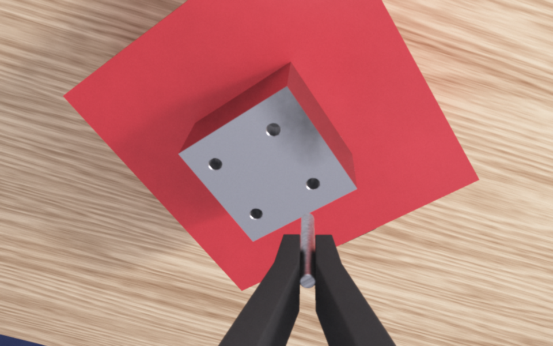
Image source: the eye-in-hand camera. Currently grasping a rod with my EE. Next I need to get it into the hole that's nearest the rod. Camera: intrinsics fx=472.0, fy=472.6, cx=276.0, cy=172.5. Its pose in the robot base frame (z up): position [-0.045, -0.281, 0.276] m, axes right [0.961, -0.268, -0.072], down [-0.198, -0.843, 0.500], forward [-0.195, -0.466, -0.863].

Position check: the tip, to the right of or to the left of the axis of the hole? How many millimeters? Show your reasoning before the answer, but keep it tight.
Tip at (307, 218), hole at (313, 184)
Gap along the axis ≈ 25.5 mm
Pushed straight in, it lands at (308, 184)
Its miss has a component of 4.6 px left
Scale that way ≈ 2.32 px/mm
Offset = 4.6 / 2.32 = 2.0 mm
=> 2.0 mm left
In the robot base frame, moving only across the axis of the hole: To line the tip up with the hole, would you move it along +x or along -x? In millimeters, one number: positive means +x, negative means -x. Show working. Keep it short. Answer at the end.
Move right ≈ 2.0 mm, along [0.97, -0.25, 0.00]
Move to the far side ≈ 0.0 mm, along [-0.25, -0.97, 0.00]
x: 2.0 × 0.97 + 0.0 × -0.25 = 1.9 mm
=> 1.9
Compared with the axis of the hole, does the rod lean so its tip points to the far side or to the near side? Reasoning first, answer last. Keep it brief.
If it were straight, the rod would be seen about 35° from end-on
It's seen about 26° from end-on
Its back end leans 35 - 26 = 9° to the near side, so its tip points to the far side
=> Far side
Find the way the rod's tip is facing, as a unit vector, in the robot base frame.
[-0.05, -0.15, -0.99]
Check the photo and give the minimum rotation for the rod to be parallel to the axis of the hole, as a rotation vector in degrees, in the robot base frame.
[9, -3, 0]
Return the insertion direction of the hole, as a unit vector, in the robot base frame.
[0.00, 0.00, -1.00]
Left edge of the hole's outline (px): (306, 183)
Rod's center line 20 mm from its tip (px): (307, 244)
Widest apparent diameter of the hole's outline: 13 px
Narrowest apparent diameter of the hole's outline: 11 px
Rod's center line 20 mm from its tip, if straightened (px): (306, 252)
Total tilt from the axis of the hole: 9°
